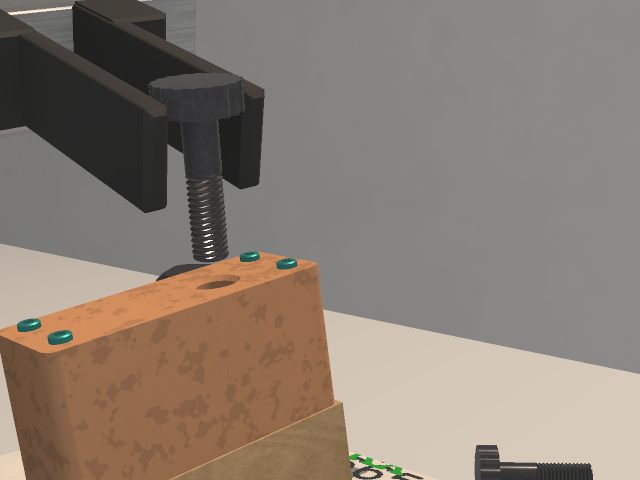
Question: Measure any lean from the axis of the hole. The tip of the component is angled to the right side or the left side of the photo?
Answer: It is angled to the left side.
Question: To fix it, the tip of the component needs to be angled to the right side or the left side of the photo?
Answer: It needs to be angled to the right side.
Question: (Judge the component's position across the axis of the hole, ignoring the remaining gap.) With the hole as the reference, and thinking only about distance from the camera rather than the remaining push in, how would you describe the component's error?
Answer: Further from the camera than the target
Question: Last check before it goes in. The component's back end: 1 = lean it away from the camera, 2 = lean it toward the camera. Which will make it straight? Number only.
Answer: 1
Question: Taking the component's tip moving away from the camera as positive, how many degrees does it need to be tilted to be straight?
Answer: -6°
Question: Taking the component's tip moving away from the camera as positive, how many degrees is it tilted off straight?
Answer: 6°
